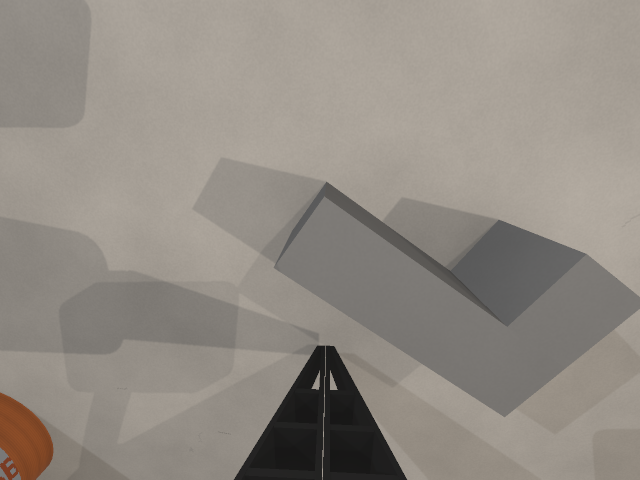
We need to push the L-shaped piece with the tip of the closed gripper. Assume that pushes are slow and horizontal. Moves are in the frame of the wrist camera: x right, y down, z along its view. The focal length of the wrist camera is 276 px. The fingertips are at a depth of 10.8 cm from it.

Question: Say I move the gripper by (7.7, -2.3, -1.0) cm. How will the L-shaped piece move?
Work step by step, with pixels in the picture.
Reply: The push goes from (325, 357) to (541, 303).
In the picture, it goes mostly right.
The center of mass is at (435, 287). Projected to the push's height, it's at (423, 272).
The push's line passes below the center of mass.
Pushing right, below the center of mass, turns it counterclockwise.
Answer: It slides, and turns counterclockwise by about 35° (seen from above).

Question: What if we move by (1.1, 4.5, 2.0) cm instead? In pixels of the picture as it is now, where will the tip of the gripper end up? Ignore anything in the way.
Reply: (348, 434)
